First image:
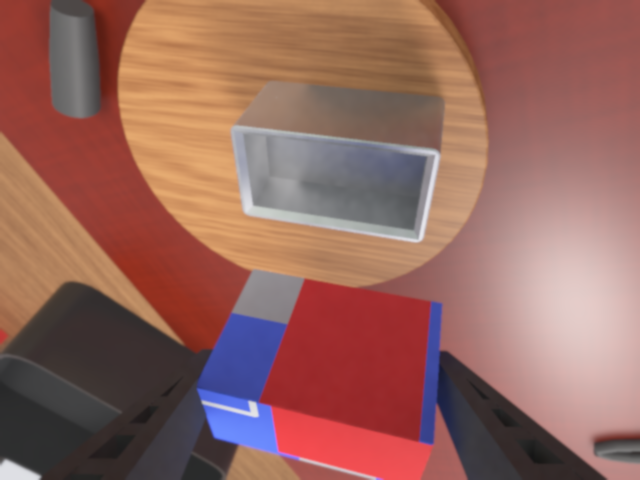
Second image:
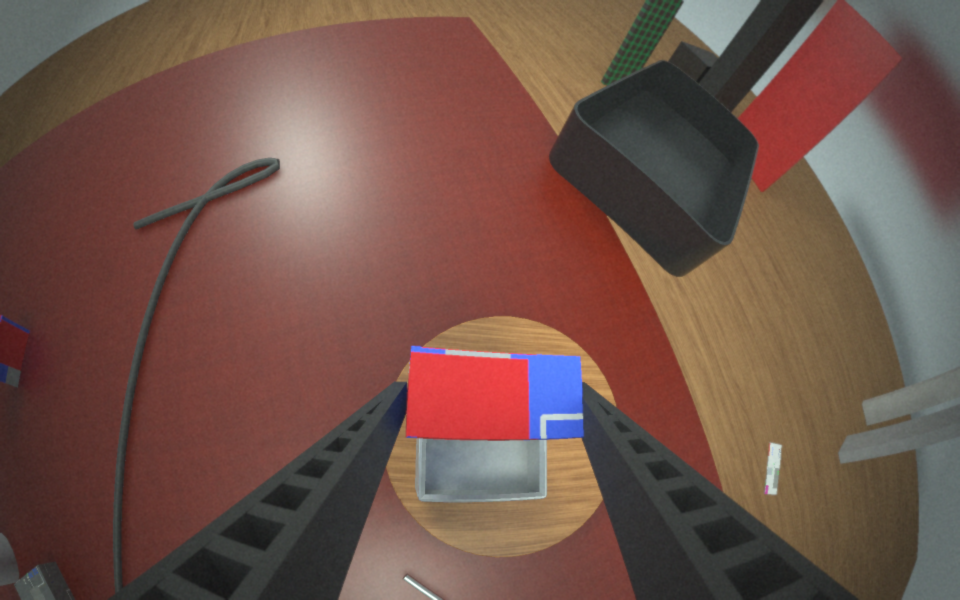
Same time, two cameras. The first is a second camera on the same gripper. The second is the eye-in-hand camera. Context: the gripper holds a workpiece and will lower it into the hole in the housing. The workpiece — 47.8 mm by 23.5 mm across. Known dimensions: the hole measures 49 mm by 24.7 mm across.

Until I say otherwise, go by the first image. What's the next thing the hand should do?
Move the workpiece 14 mm left and 20 mm toward the camera. Then push it straight in.
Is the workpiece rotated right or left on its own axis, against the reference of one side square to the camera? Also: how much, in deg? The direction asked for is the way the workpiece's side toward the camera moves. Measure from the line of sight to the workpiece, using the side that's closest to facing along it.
Left, 7°
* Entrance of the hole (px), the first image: (329, 187)
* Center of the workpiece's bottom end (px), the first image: (342, 313)
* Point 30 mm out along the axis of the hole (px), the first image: (299, 262)
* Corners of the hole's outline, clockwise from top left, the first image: (240, 136), (427, 159), (413, 234), (250, 209)
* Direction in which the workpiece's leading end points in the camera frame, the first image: [0.25, -0.66, 0.71]
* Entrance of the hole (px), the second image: (485, 466)
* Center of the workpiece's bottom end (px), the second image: (475, 407)
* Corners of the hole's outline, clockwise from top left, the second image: (426, 435), (540, 437), (541, 492), (425, 494)
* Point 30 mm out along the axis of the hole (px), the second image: (505, 472)
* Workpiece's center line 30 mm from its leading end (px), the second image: (496, 397)
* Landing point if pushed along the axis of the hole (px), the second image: (463, 412)
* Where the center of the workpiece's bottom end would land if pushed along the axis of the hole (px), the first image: (359, 252)
